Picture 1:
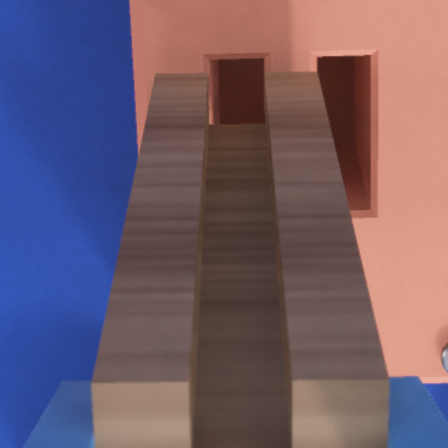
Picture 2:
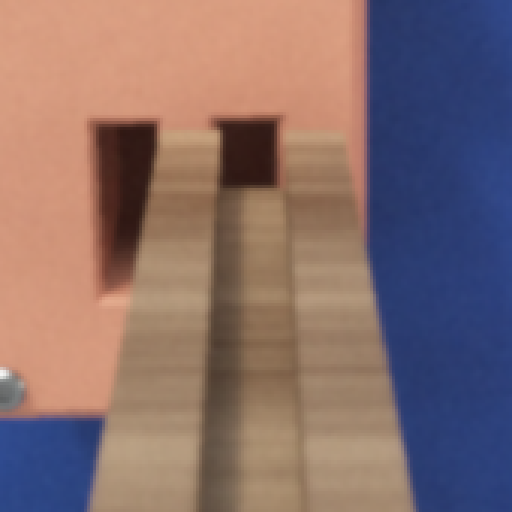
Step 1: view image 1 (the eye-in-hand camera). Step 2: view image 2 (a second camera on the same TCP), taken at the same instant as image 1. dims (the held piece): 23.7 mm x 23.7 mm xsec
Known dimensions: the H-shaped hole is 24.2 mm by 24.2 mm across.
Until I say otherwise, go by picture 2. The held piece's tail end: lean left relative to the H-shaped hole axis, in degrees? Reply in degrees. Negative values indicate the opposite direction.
+1
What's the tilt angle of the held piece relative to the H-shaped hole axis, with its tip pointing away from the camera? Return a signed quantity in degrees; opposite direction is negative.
+1
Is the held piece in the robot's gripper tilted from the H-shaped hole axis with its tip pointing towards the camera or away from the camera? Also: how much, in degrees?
1 deg away
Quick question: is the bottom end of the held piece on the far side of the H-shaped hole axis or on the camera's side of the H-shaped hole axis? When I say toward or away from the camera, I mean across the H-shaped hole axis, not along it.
camera's side
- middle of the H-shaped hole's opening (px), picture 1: (292, 137)
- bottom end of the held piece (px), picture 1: (237, 151)
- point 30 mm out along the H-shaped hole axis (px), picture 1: (297, 192)
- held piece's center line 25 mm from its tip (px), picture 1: (238, 201)
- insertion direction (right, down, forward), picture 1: [0.01, -0.37, 0.93]
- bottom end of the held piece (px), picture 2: (252, 218)
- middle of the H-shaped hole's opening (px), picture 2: (189, 212)
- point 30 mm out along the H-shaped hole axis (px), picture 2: (184, 292)
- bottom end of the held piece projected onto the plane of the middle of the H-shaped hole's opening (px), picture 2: (251, 206)
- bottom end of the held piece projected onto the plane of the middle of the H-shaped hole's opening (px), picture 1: (237, 142)
